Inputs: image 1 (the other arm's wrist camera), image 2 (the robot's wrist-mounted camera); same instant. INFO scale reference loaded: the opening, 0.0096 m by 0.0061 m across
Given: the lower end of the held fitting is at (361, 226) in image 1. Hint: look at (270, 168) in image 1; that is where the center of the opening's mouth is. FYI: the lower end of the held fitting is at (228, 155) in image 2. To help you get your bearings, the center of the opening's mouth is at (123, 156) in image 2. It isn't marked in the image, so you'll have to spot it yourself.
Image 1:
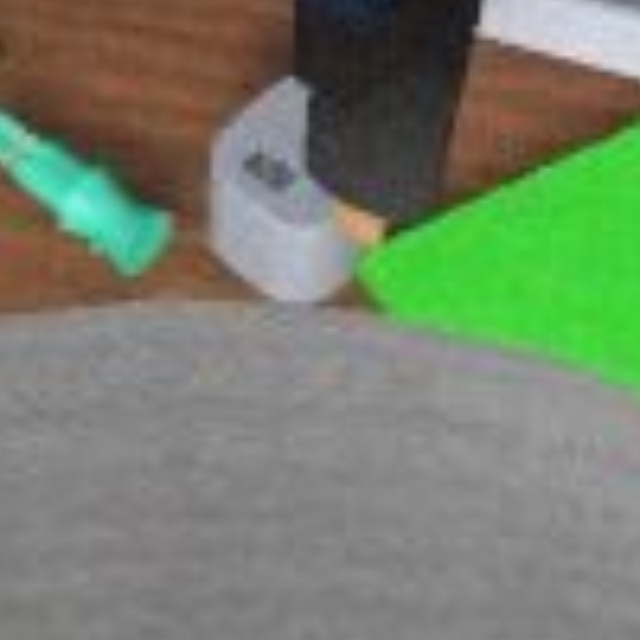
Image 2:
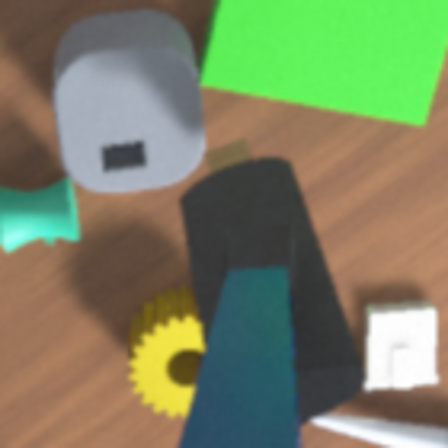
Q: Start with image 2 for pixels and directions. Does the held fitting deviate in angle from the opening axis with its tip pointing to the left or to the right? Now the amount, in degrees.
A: 1° left

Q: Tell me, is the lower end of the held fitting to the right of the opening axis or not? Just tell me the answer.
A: yes

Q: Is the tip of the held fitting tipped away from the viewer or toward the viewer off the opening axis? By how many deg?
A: 4° toward

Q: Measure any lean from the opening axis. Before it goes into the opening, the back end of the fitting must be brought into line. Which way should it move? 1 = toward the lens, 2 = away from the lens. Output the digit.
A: 1

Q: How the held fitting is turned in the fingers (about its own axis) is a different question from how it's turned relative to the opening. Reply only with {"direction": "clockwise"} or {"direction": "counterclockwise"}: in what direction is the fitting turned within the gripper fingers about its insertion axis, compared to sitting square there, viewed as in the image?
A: {"direction": "counterclockwise"}

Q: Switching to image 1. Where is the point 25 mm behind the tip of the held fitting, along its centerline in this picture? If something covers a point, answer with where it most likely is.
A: (373, 149)

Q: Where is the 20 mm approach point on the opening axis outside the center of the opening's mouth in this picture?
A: (276, 100)

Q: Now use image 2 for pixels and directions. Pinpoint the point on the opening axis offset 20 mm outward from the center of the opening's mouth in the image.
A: (125, 196)

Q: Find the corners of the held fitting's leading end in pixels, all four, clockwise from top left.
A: (205, 152), (244, 138), (251, 159), (213, 173)

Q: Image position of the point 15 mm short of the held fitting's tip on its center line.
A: (237, 189)

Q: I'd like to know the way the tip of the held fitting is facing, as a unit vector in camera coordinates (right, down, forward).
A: [-0.16, -0.35, 0.92]

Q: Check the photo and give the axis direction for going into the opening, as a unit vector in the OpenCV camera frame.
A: [-0.15, -0.29, 0.95]

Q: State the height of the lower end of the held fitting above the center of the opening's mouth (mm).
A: 4.6

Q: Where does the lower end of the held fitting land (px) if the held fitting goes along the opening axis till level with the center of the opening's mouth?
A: (226, 147)

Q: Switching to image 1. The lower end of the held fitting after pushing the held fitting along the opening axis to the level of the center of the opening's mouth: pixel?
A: (358, 240)

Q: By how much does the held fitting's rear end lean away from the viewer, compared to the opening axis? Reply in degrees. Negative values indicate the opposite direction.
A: -3

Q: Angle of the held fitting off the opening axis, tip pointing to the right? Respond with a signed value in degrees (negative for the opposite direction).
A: 1
